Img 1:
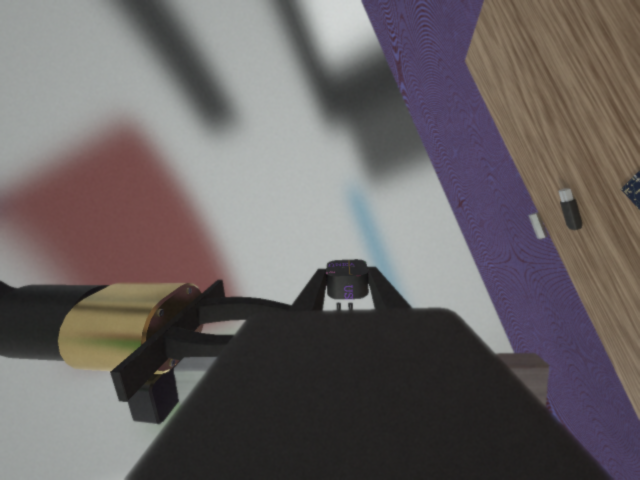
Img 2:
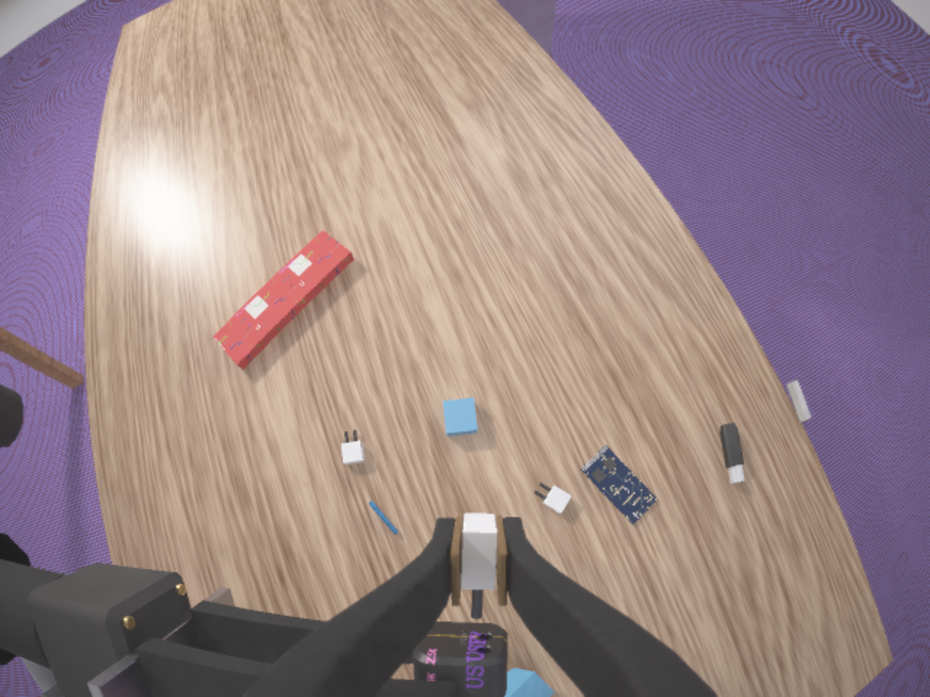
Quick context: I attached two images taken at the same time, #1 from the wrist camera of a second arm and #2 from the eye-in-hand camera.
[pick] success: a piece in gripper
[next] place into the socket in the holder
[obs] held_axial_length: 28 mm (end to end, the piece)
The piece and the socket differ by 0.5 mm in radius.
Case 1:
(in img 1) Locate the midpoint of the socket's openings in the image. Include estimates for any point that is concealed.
x=344, y=285
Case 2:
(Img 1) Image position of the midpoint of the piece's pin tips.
x=344, y=303
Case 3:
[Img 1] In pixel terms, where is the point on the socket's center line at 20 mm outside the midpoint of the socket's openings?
x=346, y=312
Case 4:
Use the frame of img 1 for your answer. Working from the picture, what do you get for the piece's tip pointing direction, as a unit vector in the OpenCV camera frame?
[-0.07, -0.95, -0.31]
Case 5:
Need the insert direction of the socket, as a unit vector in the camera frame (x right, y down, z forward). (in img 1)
[-0.07, -0.96, -0.28]
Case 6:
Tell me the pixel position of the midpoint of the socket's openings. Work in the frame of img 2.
x=484, y=642
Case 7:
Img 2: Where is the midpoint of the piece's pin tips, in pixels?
x=476, y=610
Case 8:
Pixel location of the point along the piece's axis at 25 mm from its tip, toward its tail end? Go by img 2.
x=479, y=532
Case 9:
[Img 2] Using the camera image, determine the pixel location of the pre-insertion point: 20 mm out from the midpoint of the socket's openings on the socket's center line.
x=484, y=585
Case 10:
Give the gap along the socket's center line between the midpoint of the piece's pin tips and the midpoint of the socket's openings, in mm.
11.8 mm
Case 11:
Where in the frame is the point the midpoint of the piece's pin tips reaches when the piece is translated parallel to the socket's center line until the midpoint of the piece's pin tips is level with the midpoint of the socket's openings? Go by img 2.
x=476, y=643
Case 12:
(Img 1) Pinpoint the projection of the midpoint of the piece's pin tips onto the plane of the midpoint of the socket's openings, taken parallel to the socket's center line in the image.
x=343, y=287
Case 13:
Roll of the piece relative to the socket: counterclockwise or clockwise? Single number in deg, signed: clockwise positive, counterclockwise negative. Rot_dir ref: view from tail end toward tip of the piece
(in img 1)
-3
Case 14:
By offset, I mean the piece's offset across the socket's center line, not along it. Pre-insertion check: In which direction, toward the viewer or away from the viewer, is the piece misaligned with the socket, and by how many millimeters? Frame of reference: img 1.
Toward the viewer, 2.4 mm
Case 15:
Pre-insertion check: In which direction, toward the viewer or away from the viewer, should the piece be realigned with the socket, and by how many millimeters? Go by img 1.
Away from the viewer, 2.4 mm
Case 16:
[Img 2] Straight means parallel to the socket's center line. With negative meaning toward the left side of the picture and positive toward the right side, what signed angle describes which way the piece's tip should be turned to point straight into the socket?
+2°
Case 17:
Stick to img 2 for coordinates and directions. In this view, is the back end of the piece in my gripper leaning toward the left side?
No
